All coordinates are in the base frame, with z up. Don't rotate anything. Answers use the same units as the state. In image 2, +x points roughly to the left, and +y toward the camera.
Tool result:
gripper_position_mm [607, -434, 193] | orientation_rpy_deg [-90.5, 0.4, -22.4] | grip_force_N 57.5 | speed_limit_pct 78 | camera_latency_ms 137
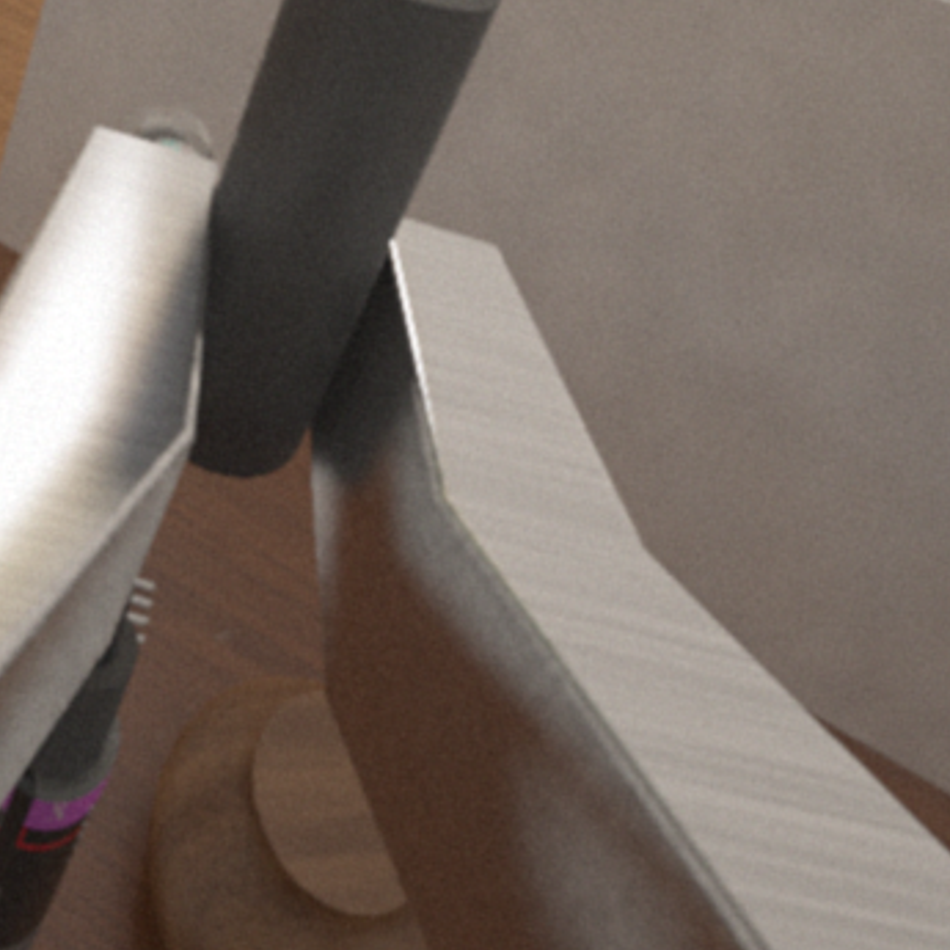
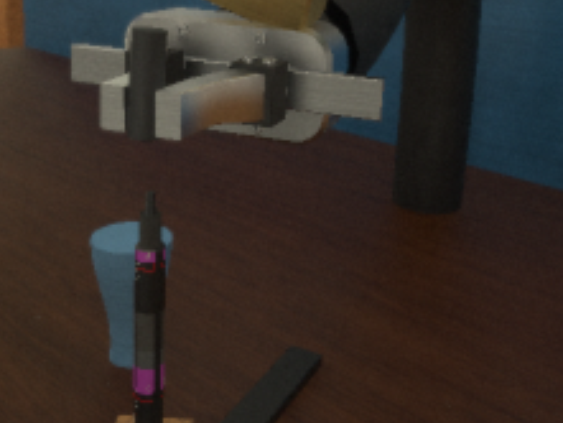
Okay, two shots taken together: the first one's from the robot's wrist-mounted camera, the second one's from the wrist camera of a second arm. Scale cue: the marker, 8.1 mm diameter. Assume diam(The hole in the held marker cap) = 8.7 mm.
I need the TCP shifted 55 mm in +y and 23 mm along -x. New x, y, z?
[584, -379, 193]
